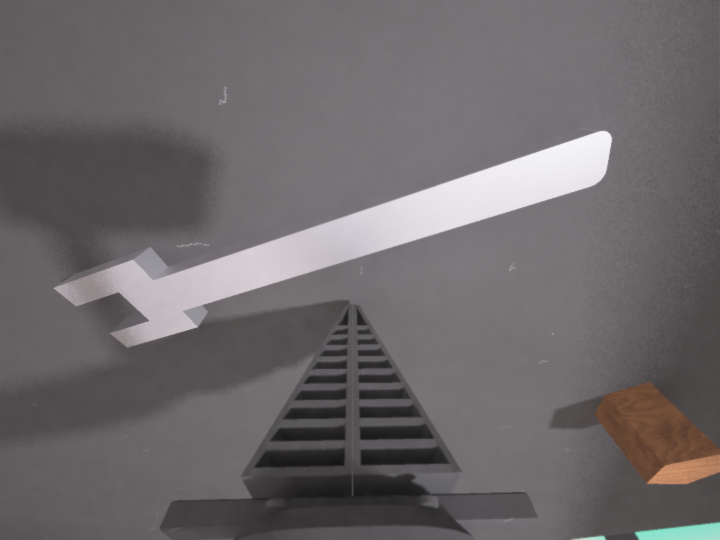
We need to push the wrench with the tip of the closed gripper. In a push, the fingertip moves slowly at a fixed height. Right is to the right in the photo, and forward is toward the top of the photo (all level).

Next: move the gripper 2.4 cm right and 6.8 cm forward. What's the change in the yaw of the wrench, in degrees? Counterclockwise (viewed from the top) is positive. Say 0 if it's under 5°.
14
